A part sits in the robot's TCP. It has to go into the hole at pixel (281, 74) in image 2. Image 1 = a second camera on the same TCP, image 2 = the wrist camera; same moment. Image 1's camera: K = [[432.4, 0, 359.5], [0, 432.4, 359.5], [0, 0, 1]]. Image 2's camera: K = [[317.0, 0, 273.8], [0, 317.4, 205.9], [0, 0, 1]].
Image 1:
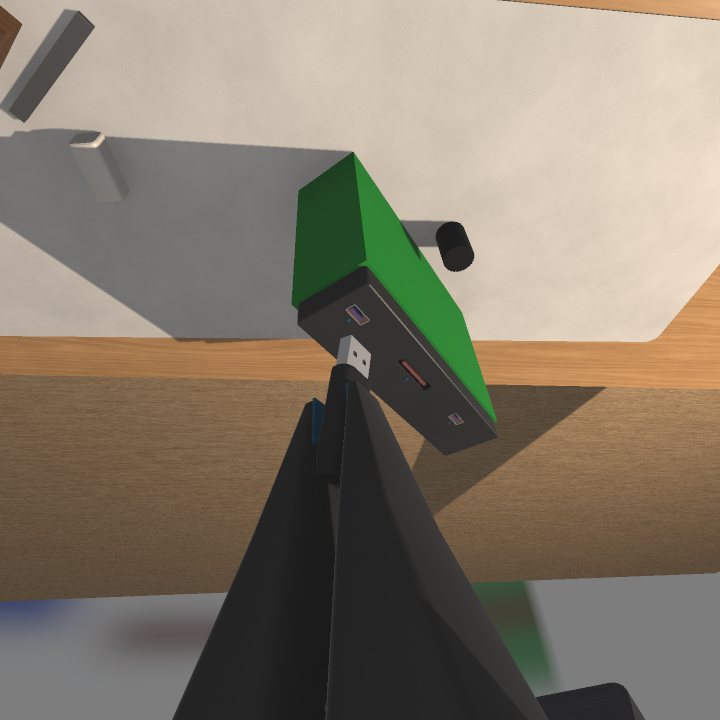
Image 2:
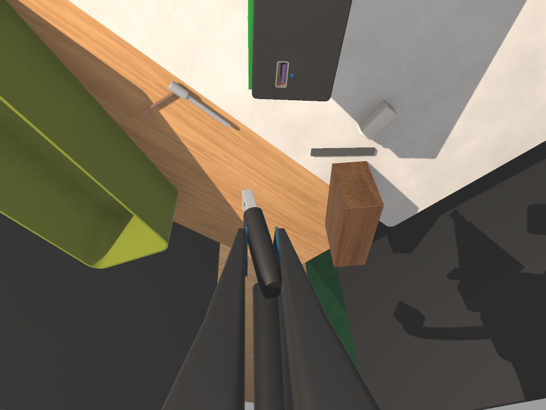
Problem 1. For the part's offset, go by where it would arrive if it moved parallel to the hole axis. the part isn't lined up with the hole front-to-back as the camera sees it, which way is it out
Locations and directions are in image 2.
back, away from the camera
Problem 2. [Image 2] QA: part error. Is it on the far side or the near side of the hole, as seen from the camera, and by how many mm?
Far side, 30.5 mm
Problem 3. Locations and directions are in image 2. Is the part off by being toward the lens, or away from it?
Away from the lens, 30.5 mm.
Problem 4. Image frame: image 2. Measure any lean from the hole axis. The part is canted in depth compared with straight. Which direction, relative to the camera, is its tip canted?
Toward the camera
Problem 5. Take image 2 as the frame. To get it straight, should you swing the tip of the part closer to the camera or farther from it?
farther
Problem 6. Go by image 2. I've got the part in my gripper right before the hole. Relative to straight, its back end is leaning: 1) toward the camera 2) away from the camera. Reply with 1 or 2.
2
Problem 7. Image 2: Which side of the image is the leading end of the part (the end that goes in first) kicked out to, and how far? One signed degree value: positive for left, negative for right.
12°
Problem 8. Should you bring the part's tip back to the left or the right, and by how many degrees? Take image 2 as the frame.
The right, 12°
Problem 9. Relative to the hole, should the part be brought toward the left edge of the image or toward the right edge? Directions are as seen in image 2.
It should be brought toward the right edge.
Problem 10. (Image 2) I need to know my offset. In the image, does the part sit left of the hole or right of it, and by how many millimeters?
Left of it, 20.8 mm
